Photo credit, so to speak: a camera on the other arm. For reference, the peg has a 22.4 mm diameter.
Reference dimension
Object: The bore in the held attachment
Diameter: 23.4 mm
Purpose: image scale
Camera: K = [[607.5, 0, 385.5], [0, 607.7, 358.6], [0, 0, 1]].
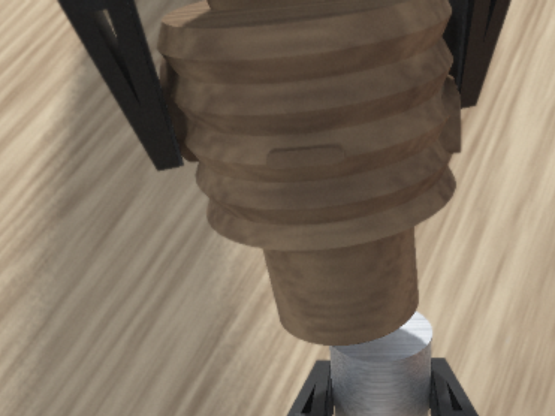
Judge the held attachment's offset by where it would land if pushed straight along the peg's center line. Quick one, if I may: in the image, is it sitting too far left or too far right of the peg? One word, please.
left

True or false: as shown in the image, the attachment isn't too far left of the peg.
False

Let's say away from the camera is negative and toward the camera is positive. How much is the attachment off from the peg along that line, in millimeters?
+4.1 mm

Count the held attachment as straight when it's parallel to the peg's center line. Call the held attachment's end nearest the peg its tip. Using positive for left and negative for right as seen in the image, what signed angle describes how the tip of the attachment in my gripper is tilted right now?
-5°

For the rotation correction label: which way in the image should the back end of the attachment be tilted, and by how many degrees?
Right, 5°
